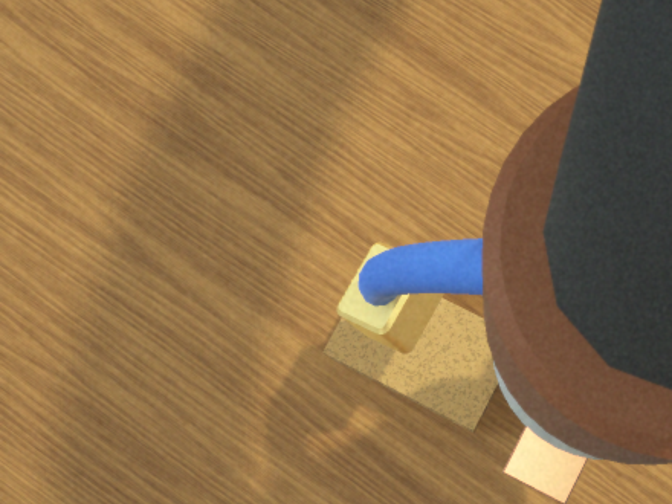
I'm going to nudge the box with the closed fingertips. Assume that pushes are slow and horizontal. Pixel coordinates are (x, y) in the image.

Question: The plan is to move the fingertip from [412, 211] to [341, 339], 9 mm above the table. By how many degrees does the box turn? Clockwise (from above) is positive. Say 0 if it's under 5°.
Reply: -44
